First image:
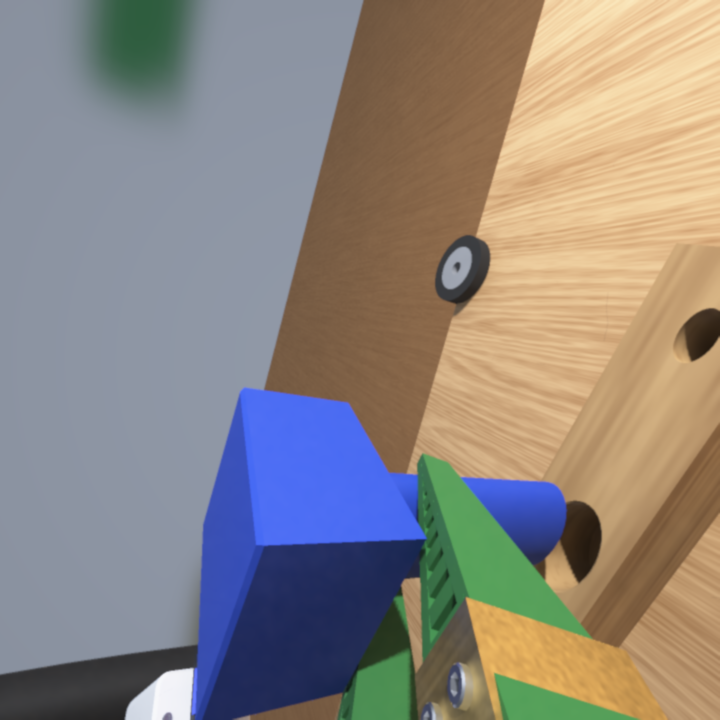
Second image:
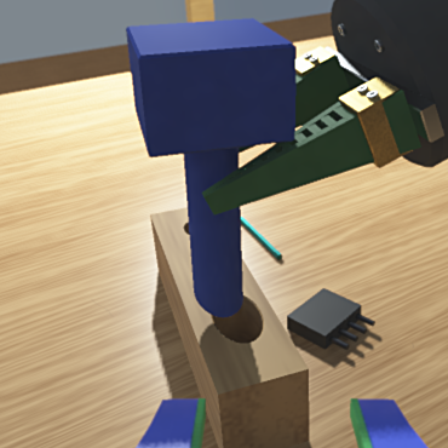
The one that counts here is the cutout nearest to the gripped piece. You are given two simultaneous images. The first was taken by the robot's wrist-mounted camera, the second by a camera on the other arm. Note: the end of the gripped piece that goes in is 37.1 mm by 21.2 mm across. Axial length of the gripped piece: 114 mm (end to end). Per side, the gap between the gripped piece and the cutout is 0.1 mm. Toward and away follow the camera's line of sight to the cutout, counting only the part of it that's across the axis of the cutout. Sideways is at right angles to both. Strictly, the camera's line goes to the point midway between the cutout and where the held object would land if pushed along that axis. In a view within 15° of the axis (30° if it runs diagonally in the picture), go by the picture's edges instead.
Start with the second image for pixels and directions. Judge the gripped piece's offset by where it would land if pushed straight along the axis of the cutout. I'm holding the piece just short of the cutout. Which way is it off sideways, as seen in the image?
Left.

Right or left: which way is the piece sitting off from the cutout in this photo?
left

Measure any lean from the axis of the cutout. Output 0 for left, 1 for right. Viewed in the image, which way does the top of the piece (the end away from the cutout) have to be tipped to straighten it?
0

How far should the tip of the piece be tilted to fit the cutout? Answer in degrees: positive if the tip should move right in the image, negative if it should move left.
+2°

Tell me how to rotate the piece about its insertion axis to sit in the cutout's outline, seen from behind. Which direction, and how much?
Counterclockwise, 3 degrees

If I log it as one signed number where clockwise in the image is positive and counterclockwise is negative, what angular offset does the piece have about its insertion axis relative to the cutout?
3°

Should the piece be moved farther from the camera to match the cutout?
No
